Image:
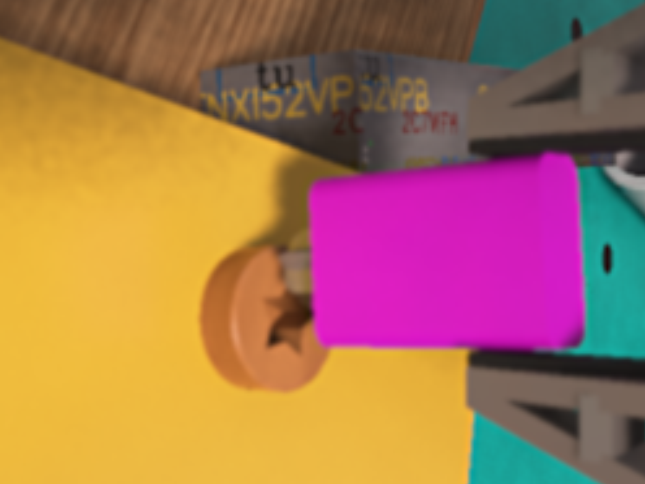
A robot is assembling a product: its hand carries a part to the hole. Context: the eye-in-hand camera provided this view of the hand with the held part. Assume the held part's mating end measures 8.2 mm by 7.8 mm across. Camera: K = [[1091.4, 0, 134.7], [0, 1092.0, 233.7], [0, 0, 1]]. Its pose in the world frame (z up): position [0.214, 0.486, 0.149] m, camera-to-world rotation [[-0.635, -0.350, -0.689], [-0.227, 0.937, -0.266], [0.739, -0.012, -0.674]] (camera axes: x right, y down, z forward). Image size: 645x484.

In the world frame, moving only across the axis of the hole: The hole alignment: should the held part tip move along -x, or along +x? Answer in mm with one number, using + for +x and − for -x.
-3

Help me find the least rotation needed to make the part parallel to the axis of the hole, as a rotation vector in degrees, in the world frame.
[-3, 7, 0]

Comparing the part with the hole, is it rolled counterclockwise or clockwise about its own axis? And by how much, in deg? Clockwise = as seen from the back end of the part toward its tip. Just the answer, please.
counterclockwise, 12°

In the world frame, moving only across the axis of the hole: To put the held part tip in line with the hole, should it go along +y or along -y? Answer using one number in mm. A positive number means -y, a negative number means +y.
-6

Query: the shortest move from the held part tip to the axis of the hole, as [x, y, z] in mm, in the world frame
[-2.8, 6.0, 0.4]

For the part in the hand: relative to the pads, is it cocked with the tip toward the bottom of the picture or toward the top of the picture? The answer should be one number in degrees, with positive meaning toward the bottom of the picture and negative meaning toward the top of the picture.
3

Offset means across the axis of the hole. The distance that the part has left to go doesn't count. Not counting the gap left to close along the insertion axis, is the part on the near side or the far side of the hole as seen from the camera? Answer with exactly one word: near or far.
near

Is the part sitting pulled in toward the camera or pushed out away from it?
Pulled in toward the camera, 1 mm.

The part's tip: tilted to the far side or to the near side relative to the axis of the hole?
near side

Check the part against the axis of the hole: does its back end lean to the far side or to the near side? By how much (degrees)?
far side, 8°

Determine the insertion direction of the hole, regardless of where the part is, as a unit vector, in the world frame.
[-0.17, -0.02, -0.98]

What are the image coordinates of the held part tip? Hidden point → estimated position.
(293, 264)

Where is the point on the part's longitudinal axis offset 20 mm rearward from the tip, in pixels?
(440, 257)

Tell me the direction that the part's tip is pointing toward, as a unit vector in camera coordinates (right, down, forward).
[-0.72, 0.06, 0.69]

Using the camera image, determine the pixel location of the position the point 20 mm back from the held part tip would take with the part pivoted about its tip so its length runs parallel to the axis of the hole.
(426, 259)

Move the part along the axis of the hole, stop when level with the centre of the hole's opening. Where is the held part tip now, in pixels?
(282, 265)

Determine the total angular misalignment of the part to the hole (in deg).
8°
